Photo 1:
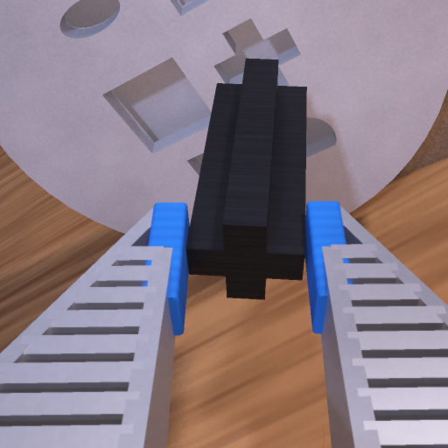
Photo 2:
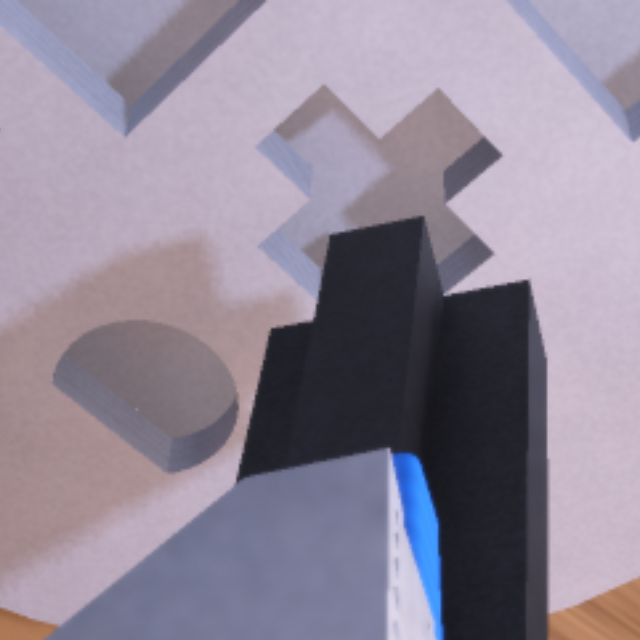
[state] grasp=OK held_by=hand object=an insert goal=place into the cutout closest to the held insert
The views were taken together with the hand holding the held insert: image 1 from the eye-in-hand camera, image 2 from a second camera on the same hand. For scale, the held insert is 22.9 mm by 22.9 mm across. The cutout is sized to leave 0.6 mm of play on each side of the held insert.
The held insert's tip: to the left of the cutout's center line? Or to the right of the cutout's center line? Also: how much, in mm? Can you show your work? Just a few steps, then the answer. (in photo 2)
Tip at (409, 345), cutout at (377, 201)
Gap along the axis ≈ 24.3 mm
Pushed straight in, it lands at (405, 202)
Its miss has a component of 28.1 px to the right
Scale that way ≈ 10.33 px/mm
Offset = 28.1 / 10.33 = 2.7 mm
=> right, 2.7 mm

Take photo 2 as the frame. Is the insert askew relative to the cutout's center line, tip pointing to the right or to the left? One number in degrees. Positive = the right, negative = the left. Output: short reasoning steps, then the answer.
Tip at (409, 345)
10 mm back along its center line: (402, 406)
If it were straight, that would be at (410, 413)
The difference has a component of 8.3 px to the left
At about 12.03 px/mm, that's 8.3 / 12.03 = 0.7 mm
Its tail end leans asin(0.7 / 10) = 4° that way, so its tip points to the right
=> 4

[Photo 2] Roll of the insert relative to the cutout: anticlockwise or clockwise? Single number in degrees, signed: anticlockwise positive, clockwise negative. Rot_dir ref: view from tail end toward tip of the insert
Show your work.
Across its tip, its midline runs from (283, 368) to (538, 321)
Matched to the cutout, that would run from (316, 418) to (509, 266)
So it's rolled about 29° clockwise
=> -29

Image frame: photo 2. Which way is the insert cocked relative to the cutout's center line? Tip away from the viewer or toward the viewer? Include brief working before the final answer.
Tip at (409, 345)
10 mm back along its center line: (402, 406)
If it were straight, that would be at (410, 413)
The difference has a component of 6.7 px toward the viewer
At about 9.96 px/mm, that's 6.7 / 9.96 = 0.7 mm
Its tail end leans asin(0.7 / 10) = 4° that way, so its tip points away from the viewer
=> away
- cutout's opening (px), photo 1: (257, 60)
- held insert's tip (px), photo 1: (261, 98)
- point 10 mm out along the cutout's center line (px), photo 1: (257, 78)
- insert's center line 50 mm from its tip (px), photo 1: (247, 244)
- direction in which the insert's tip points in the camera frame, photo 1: [0.06, -0.75, 0.66]
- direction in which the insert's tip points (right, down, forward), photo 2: [0.05, -0.67, 0.74]
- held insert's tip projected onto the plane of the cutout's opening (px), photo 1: (259, 52)

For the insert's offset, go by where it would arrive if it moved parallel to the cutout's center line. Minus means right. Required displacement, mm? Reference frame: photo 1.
0.8 mm
